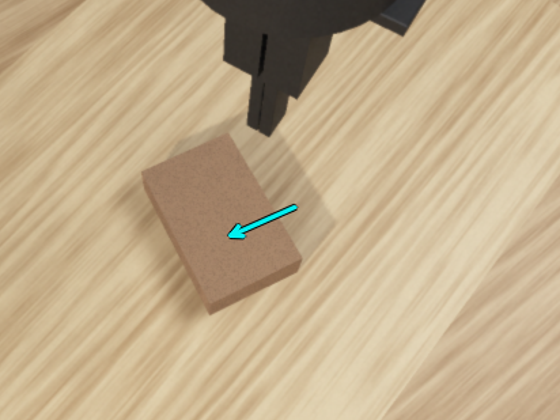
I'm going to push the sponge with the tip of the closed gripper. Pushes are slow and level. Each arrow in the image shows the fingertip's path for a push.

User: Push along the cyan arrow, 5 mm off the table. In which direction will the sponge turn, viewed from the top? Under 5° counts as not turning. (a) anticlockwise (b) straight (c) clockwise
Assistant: c
